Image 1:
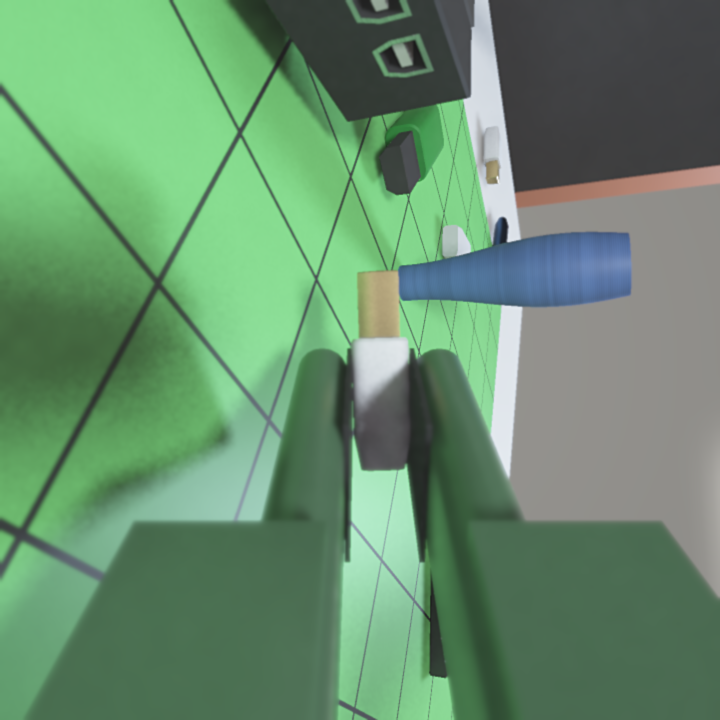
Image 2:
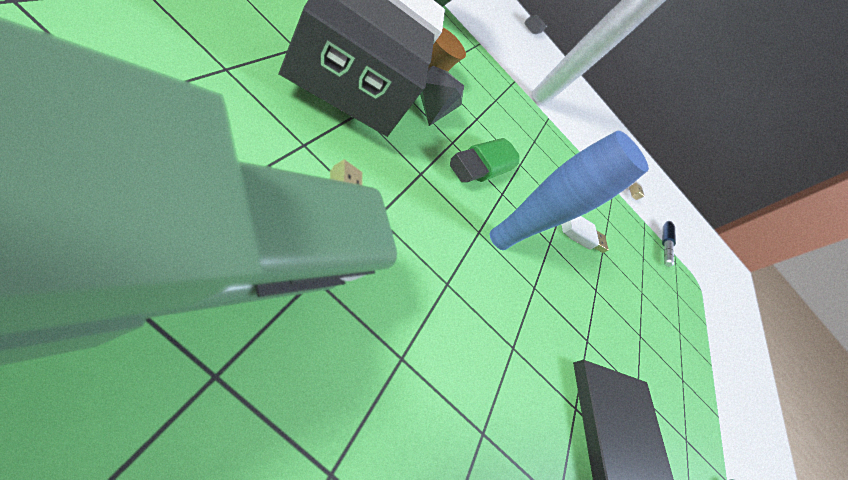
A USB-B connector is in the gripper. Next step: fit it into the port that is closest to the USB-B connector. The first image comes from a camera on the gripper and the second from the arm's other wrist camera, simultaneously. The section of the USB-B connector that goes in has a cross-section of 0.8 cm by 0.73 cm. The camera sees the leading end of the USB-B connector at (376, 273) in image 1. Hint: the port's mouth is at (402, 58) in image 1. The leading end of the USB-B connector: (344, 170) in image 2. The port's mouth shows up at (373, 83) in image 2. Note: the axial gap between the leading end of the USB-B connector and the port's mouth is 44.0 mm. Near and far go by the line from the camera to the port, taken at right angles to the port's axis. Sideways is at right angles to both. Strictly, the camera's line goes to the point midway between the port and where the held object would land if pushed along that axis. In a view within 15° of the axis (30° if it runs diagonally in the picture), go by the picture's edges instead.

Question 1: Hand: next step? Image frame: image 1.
Tilt the USB-B connector's rear end 4° left and 12° toward the camera, pivoting on its tip. Twist it 22° counterclockwise, as seen from its rear end. Move the USB-B connector 3.3 mm right and 1.2 mm toward the camera. Then push it straight in.

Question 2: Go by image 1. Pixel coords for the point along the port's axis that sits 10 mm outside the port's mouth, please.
(400, 104)

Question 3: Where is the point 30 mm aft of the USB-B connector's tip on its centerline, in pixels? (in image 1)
(381, 436)

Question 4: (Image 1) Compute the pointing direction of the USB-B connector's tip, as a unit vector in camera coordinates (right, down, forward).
[-0.03, -1.00, -0.01]

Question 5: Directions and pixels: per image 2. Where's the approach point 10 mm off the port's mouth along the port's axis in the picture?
(368, 99)

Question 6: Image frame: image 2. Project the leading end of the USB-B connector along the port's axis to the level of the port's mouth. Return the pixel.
(368, 90)

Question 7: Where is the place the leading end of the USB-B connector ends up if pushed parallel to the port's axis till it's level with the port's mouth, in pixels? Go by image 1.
(385, 62)
